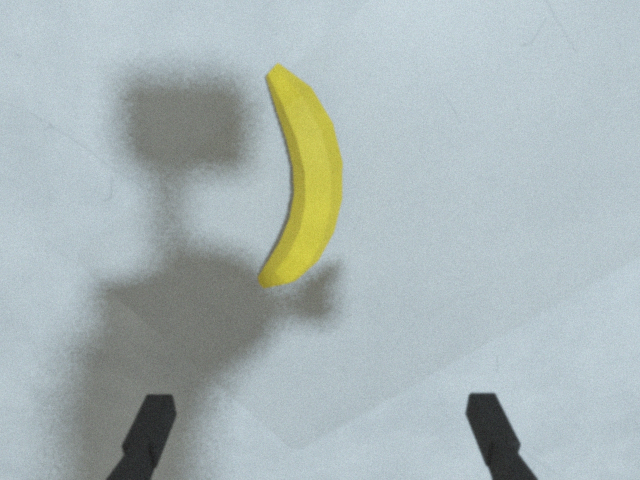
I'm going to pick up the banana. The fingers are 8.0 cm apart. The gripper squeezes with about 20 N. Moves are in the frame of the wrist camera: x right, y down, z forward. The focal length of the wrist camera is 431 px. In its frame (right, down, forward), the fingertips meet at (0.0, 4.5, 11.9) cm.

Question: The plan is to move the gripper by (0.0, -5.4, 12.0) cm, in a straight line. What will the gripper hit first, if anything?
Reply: Nothing

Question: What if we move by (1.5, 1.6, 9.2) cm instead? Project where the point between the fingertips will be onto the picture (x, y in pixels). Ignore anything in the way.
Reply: (351, 366)

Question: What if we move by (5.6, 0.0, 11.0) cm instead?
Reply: (426, 324)
